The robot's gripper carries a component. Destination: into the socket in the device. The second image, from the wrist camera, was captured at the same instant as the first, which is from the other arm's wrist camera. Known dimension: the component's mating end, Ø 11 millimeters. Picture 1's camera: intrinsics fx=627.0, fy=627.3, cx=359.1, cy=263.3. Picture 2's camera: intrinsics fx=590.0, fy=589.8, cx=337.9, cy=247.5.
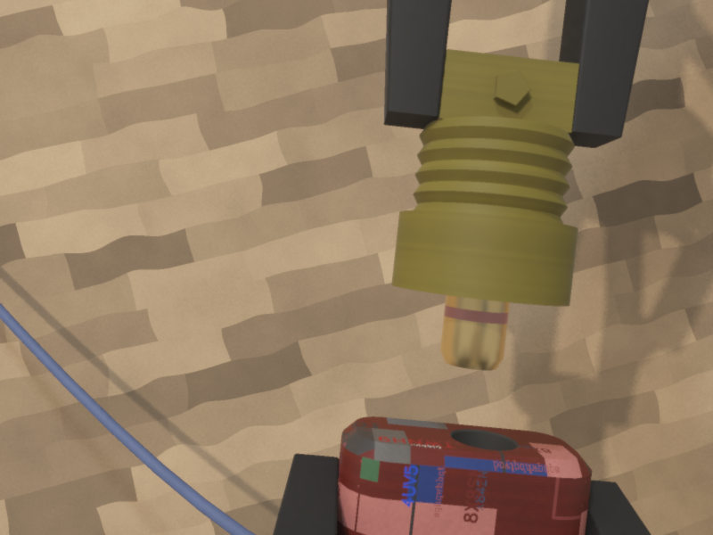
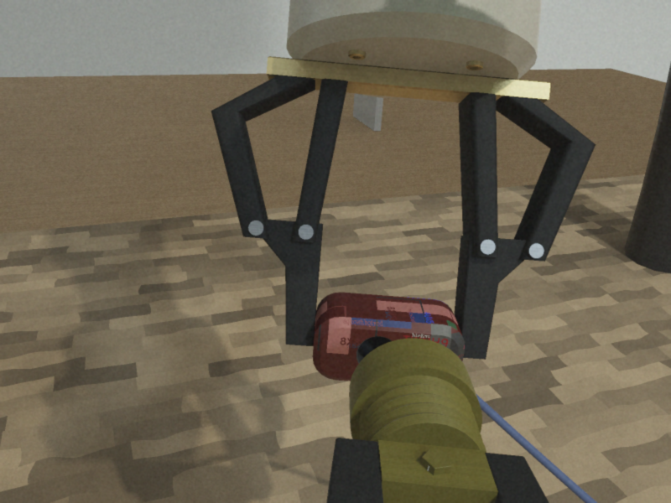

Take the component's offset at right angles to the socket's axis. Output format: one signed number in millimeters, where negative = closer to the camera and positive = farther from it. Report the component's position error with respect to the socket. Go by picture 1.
-8
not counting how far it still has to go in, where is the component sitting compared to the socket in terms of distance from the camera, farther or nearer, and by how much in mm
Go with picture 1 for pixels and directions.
nearer, 8 mm
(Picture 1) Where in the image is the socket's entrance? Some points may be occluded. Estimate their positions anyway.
(483, 439)
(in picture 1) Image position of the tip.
(470, 364)
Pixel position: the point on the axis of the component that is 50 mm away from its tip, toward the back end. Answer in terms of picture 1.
(502, 78)
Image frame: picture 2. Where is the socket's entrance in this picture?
(377, 354)
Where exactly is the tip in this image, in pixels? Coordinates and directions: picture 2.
(404, 364)
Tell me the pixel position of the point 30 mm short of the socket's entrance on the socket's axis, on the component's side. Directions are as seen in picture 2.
(385, 418)
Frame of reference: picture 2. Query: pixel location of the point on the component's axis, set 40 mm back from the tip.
(425, 469)
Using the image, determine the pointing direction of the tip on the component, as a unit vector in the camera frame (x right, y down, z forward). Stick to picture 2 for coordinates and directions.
[0.00, -0.36, 0.93]
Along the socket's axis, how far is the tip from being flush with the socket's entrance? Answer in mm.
15 mm
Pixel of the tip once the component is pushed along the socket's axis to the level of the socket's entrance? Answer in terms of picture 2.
(399, 337)
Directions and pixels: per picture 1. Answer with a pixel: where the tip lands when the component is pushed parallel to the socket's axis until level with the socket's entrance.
(461, 447)
